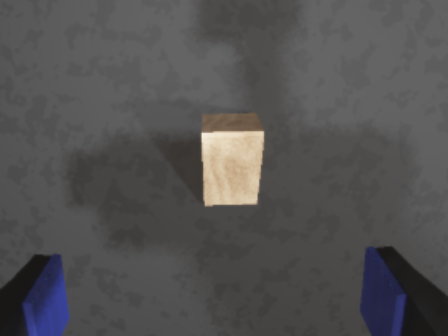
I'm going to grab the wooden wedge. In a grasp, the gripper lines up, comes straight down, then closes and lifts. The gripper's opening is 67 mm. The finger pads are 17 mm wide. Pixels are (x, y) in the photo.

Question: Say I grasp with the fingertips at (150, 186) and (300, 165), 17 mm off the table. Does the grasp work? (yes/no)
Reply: yes
